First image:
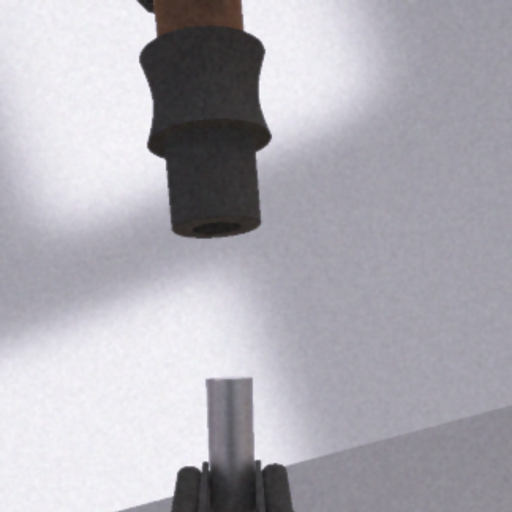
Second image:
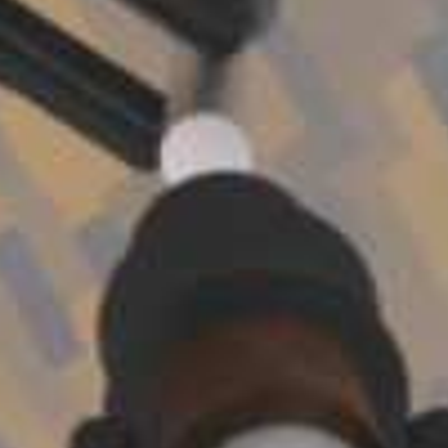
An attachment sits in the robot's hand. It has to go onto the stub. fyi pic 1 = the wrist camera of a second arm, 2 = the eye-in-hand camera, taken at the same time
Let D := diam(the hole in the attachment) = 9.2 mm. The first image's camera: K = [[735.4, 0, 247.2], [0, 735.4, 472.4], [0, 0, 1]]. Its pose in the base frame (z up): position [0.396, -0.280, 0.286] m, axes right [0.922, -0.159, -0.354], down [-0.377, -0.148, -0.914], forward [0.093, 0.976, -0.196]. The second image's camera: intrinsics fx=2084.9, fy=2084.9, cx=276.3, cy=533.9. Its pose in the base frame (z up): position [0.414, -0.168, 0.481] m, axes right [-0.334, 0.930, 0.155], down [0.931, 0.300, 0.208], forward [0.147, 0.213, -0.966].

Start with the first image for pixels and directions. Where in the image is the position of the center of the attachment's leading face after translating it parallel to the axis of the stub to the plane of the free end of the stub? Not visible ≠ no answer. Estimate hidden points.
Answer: (221, 377)
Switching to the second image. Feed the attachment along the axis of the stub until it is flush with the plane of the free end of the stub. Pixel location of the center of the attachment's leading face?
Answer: (226, 154)
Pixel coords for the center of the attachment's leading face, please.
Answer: (223, 260)
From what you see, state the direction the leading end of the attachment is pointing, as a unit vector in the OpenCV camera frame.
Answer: [-0.11, -0.49, 0.87]
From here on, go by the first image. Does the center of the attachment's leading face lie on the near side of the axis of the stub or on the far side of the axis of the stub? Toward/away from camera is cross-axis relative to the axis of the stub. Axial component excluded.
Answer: far side
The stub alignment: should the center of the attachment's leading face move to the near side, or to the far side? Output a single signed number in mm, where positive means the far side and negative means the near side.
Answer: -1.5
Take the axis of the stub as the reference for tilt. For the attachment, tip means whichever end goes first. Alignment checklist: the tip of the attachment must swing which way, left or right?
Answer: left
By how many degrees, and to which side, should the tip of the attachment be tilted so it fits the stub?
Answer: 3° to the left
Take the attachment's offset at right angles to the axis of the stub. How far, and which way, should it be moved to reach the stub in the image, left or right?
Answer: 1.3 mm right
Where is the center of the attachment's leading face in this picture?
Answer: (216, 228)
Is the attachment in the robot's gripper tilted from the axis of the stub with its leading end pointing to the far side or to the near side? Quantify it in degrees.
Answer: near side, 5°
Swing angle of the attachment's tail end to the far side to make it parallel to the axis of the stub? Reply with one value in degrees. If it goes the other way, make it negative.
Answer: -5
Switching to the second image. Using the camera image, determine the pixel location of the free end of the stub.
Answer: (206, 158)
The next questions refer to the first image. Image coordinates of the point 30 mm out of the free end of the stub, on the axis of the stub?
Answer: (223, 211)
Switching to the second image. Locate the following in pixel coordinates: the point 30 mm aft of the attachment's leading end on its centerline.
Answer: (258, 413)
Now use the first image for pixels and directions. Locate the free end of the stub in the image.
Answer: (228, 378)
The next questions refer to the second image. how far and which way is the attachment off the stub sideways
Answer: 2.0 mm right
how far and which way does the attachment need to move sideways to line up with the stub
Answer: 2.0 mm left
